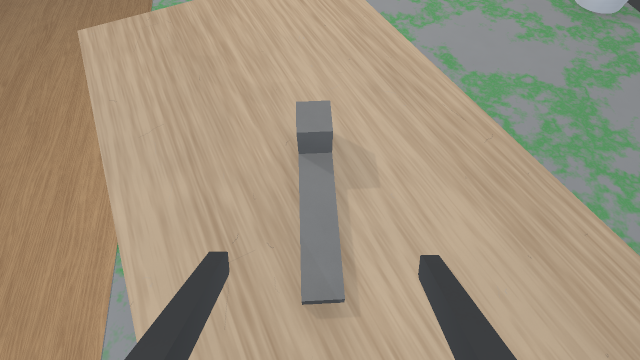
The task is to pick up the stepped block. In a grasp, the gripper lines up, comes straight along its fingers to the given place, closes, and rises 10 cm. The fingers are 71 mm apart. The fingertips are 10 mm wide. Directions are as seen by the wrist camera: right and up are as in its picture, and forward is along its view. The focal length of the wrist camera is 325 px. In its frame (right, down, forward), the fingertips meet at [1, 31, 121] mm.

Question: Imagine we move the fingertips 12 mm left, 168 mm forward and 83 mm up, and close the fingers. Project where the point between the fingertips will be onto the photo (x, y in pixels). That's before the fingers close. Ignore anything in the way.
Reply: [308, 121]

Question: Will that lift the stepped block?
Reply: Yes.

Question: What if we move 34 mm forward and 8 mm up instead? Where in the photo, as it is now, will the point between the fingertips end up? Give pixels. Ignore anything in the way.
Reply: [322, 227]

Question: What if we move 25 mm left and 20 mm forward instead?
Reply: [264, 251]
